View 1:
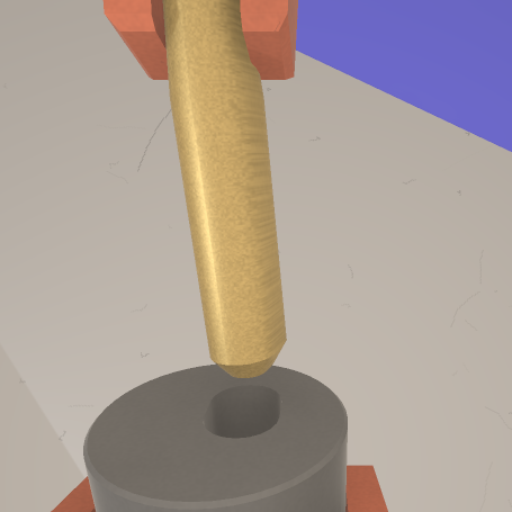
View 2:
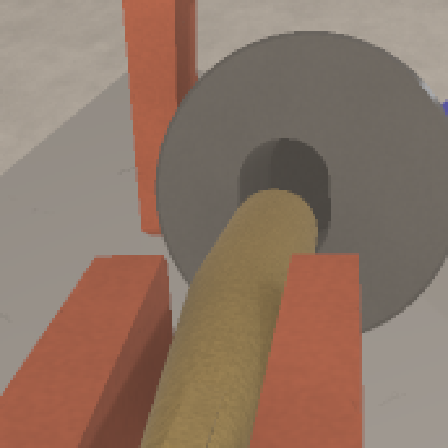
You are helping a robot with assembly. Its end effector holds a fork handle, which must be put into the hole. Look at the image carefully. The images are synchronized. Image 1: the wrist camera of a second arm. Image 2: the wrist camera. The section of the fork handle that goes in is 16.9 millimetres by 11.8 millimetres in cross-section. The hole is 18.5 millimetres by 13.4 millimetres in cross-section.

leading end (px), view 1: (252, 366)
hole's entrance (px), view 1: (243, 409)
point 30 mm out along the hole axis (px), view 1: (232, 245)
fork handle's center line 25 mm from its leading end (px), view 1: (235, 232)
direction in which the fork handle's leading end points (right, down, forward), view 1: [0.06, 0.94, 0.35]
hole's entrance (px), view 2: (283, 202)
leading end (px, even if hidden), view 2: (270, 245)
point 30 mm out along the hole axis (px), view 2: (252, 230)
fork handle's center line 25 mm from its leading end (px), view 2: (255, 285)
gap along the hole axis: 6 mm
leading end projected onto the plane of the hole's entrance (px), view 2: (276, 239)
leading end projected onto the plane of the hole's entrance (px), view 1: (253, 394)
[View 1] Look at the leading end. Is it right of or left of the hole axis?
right
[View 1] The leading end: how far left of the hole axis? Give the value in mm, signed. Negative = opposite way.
-2
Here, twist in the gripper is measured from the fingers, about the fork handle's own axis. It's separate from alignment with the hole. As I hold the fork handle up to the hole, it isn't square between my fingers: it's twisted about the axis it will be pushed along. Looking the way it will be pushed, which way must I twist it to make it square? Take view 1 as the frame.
Counterclockwise
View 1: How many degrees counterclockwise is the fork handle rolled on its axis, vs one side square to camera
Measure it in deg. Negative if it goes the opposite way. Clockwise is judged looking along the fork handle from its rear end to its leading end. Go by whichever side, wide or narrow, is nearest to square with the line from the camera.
-28
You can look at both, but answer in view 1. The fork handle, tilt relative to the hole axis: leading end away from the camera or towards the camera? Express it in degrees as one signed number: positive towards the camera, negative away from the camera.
3
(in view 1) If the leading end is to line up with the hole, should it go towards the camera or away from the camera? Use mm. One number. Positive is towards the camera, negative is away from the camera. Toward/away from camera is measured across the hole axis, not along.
5
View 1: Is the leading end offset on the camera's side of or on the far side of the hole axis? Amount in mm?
5 mm to the far side
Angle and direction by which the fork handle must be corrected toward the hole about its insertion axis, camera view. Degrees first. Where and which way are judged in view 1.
18° counterclockwise
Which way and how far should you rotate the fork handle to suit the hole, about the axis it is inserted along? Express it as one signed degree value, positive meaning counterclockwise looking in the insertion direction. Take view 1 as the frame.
+18°
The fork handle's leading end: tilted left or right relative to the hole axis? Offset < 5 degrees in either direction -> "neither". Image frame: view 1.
neither
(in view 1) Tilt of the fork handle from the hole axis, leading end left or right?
right
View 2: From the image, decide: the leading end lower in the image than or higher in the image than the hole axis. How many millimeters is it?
5 mm lower
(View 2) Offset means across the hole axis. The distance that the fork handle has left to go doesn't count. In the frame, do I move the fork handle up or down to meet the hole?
up
